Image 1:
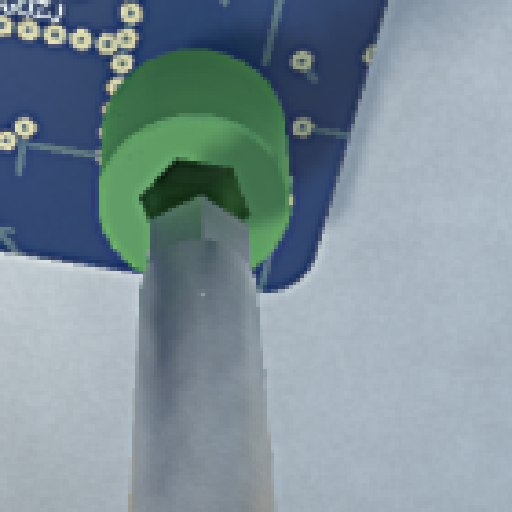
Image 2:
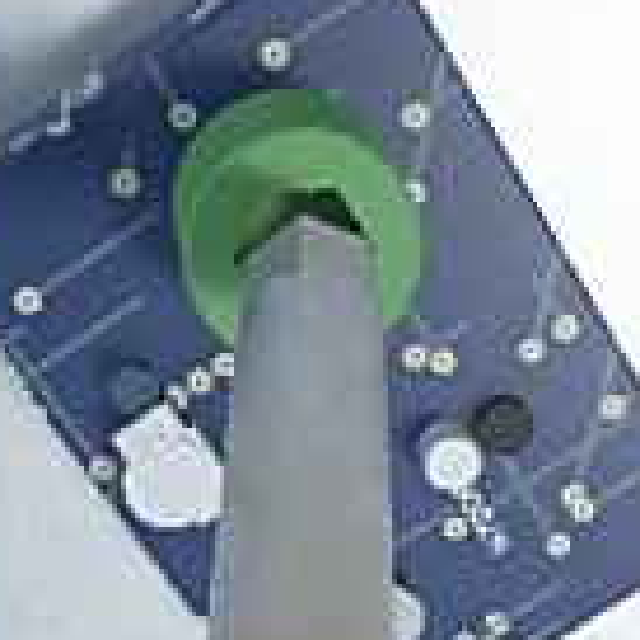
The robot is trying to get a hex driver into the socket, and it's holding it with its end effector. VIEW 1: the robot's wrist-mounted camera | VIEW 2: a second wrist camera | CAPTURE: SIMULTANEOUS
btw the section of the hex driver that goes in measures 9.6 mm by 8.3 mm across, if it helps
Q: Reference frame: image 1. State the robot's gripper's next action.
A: Swing the hex driver's back end 10° away from the viewer, pivoting on its tip. Turn it 23° anticlockwise, as seen from its back end. Then slide it straight in.
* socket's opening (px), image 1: (194, 206)
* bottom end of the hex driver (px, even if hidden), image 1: (197, 246)
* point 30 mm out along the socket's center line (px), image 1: (197, 415)
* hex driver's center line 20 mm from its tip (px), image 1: (199, 349)
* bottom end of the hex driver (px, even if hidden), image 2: (312, 278)
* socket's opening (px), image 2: (304, 252)
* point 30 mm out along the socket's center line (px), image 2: (359, 398)
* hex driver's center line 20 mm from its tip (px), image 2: (308, 413)
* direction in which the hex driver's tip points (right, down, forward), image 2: [0.00, -0.58, 0.82]
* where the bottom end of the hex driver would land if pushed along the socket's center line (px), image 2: (302, 251)
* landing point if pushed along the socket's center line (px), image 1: (196, 206)
